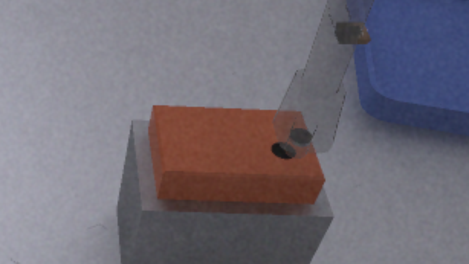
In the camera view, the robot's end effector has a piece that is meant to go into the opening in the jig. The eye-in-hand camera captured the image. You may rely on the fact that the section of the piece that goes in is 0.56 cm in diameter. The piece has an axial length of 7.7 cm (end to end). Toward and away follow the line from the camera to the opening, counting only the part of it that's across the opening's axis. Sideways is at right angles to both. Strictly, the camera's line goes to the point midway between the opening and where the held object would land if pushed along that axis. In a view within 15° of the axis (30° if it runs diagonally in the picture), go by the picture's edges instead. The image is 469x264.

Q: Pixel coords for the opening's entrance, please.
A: (283, 150)
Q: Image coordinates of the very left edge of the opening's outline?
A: (271, 146)
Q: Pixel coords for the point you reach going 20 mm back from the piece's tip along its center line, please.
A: (317, 91)
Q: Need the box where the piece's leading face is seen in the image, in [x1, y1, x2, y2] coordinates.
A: [284, 143, 306, 159]
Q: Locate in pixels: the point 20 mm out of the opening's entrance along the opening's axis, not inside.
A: (307, 90)
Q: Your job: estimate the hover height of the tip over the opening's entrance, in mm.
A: 6
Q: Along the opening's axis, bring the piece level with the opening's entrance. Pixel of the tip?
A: (288, 167)
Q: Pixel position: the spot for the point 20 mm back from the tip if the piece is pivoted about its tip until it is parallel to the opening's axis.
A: (321, 87)
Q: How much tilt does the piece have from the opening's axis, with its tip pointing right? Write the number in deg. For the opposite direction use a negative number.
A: 2
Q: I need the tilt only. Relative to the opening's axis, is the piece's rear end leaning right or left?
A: left
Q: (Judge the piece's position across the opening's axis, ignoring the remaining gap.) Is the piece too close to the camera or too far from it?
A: Too close
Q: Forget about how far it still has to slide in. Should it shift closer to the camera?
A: No
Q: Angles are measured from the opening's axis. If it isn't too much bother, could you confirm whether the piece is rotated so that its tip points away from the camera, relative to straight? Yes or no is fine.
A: Yes
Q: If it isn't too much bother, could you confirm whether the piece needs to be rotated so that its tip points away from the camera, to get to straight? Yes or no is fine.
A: No
